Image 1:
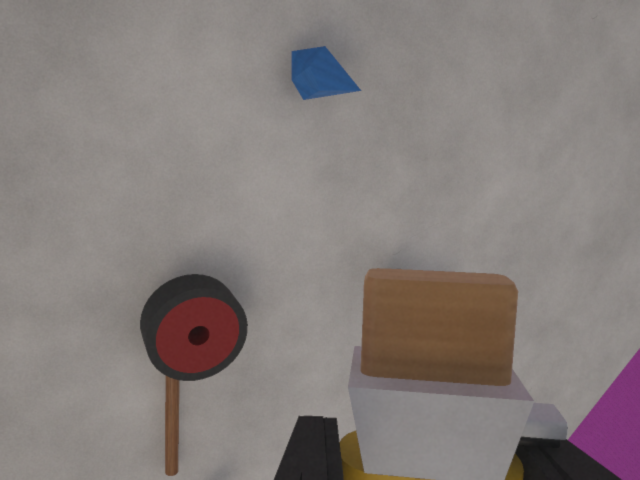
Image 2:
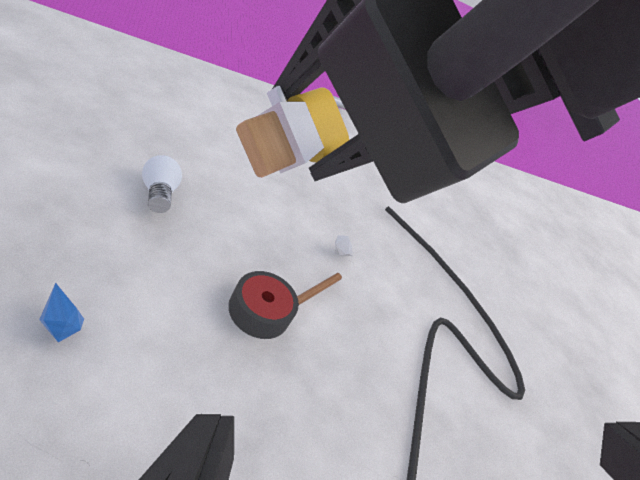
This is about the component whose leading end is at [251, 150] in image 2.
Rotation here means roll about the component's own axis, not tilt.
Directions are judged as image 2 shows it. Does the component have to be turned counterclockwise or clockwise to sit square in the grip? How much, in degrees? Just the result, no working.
Counterclockwise, 8 degrees

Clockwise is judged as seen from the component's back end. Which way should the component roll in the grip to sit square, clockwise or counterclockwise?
Clockwise

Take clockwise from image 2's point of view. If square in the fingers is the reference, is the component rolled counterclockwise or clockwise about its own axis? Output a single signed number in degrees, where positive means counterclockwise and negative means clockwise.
-8

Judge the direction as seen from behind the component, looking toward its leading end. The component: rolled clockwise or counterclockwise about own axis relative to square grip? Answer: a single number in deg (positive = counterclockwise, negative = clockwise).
+8
